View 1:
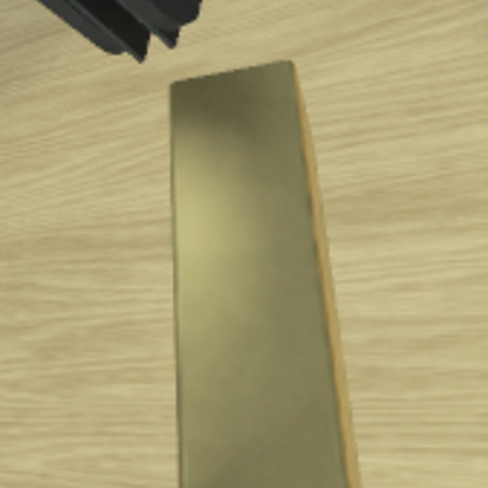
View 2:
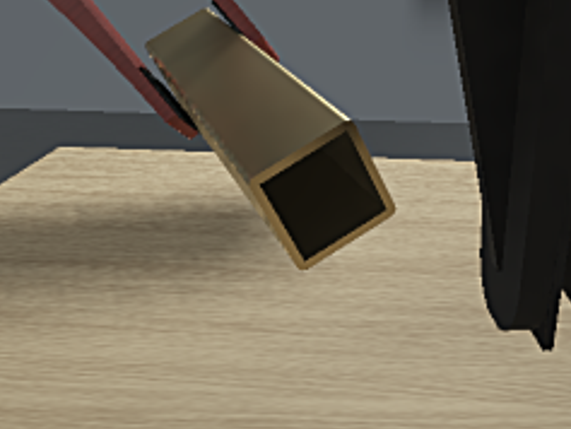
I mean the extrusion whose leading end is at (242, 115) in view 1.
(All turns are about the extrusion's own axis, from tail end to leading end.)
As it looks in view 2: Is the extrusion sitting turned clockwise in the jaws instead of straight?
Yes
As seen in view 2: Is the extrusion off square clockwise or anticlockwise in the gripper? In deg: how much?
12 degrees clockwise
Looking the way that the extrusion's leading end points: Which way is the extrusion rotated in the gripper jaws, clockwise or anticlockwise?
Anticlockwise
